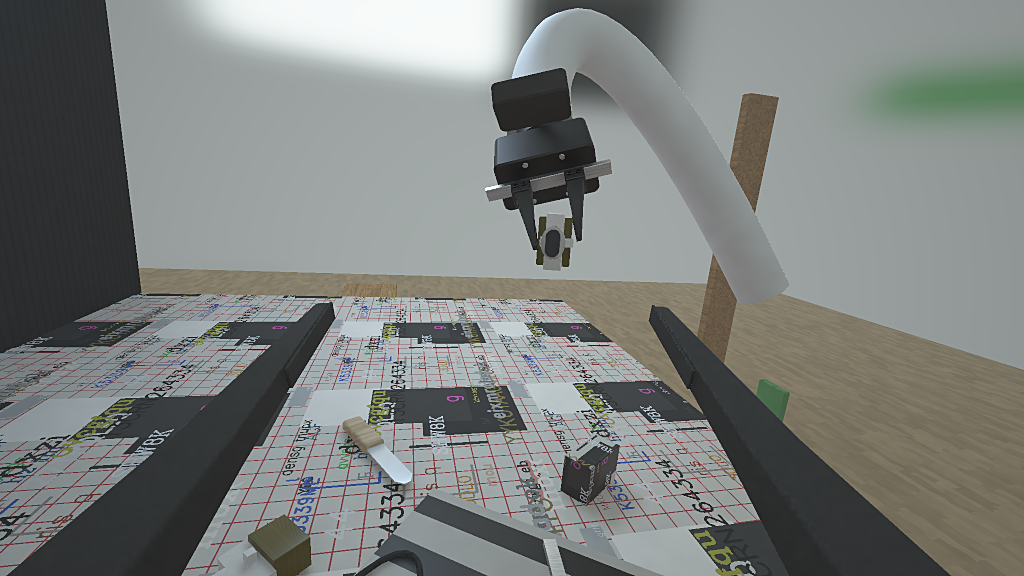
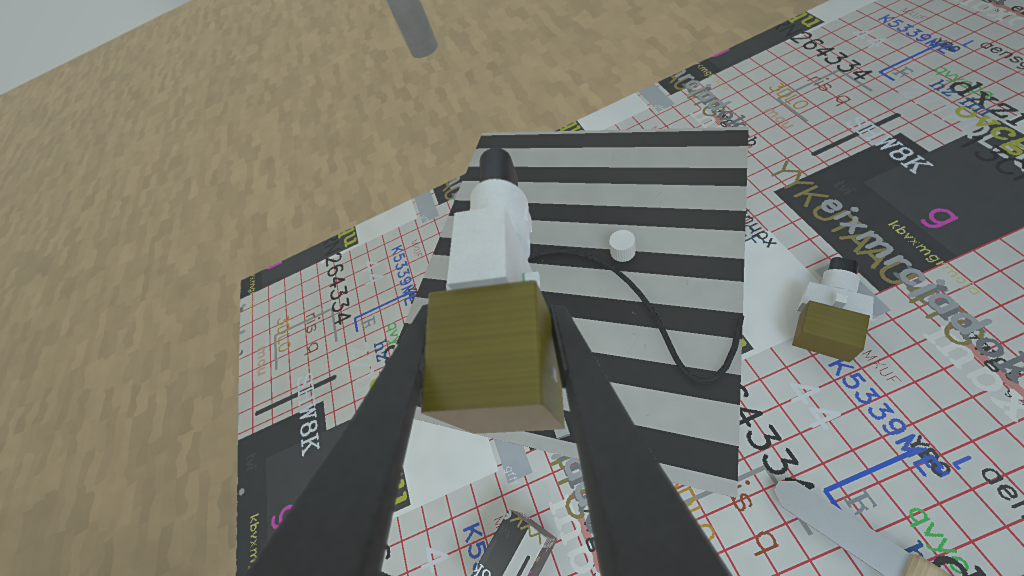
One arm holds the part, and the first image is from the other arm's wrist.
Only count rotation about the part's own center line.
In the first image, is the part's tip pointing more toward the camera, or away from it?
toward

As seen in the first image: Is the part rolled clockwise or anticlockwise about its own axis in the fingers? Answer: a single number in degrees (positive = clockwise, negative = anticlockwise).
16

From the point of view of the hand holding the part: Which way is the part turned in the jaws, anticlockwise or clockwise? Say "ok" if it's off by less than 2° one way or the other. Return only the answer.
anticlockwise

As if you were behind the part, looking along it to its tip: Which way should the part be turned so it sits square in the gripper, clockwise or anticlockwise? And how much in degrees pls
16° clockwise

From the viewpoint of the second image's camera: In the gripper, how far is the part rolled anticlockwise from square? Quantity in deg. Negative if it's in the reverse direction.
16
